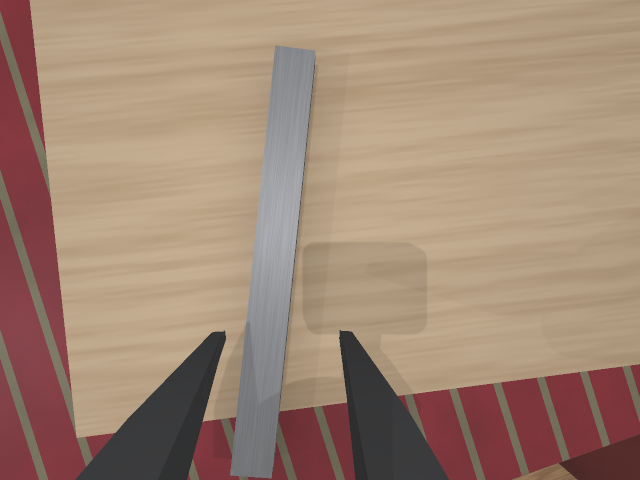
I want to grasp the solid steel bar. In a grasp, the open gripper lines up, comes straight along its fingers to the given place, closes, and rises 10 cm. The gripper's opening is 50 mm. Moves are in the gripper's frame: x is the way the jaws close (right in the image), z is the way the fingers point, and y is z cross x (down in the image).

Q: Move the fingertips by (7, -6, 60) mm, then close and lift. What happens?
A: A finger hits the solid steel bar on the way in.
